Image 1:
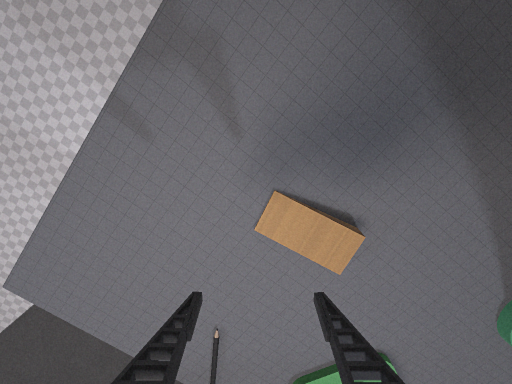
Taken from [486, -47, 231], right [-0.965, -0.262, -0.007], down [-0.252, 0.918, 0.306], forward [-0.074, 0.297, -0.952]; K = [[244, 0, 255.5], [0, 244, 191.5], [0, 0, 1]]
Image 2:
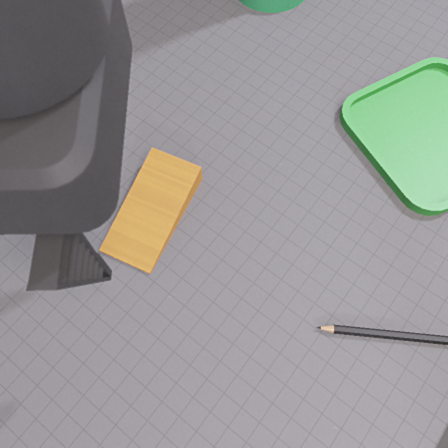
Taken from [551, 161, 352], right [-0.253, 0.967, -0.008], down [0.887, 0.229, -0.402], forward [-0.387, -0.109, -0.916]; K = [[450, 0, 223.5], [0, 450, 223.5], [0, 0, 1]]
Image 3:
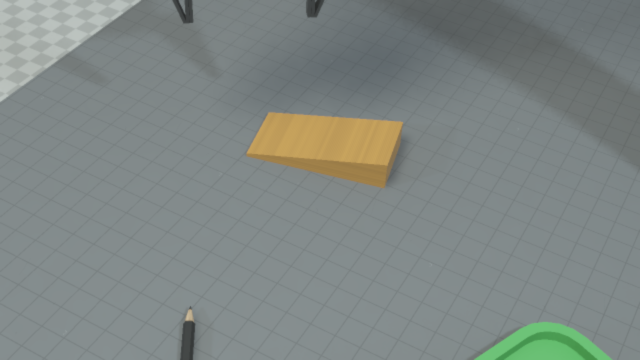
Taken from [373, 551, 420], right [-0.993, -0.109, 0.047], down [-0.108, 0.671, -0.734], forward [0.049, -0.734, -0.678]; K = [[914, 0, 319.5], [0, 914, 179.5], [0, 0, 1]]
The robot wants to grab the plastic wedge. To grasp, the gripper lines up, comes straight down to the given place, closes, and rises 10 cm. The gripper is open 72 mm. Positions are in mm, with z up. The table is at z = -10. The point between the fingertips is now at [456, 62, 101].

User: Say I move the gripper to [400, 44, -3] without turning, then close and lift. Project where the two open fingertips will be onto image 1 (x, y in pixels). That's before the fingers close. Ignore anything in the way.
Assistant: [279, 223] and [348, 223]

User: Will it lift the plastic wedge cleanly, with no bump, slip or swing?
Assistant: No

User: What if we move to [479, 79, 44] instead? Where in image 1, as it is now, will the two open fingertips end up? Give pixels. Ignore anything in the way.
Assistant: [186, 259] and [268, 259]

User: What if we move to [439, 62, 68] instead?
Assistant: [232, 271] and [324, 271]

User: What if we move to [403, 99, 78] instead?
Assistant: [264, 327] and [354, 328]

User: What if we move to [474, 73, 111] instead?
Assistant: [166, 315] and [283, 315]

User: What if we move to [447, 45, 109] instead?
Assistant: [219, 287] and [340, 287]

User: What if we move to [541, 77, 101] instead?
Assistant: [67, 285] and [179, 285]

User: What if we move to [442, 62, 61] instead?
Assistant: [230, 264] and [319, 264]

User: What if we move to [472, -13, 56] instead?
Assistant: [214, 166] and [313, 166]
